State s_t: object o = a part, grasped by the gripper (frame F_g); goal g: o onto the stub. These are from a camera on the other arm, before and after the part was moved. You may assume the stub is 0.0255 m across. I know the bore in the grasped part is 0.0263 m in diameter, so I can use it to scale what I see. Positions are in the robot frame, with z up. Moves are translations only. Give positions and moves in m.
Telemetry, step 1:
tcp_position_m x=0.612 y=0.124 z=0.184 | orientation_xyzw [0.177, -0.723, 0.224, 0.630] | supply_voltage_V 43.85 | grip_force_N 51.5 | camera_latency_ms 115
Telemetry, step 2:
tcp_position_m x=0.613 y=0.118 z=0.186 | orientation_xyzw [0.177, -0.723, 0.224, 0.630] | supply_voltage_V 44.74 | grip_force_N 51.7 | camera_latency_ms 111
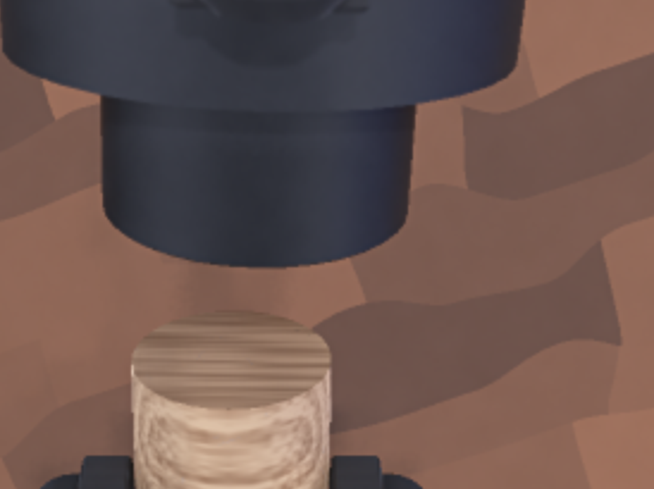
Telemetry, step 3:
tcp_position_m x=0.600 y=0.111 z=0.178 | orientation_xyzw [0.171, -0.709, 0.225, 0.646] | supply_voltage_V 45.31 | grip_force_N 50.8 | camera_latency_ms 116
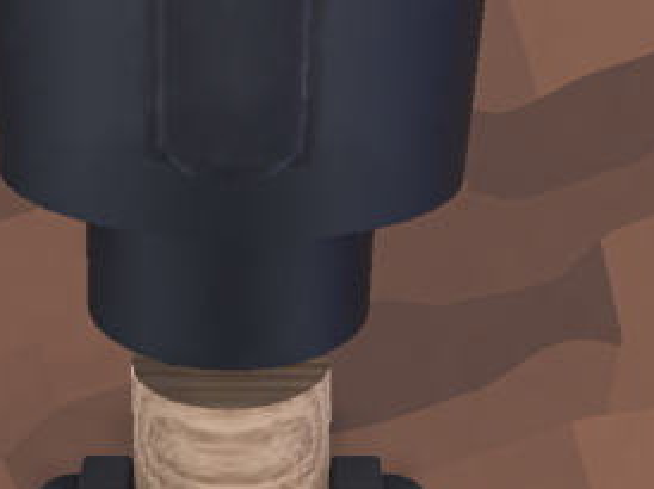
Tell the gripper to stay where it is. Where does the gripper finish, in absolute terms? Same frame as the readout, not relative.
x=0.600 y=0.111 z=0.178

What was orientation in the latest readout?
[0.171, -0.709, 0.225, 0.646]

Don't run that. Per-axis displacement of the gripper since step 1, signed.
x=-0.012 y=-0.013 z=-0.006
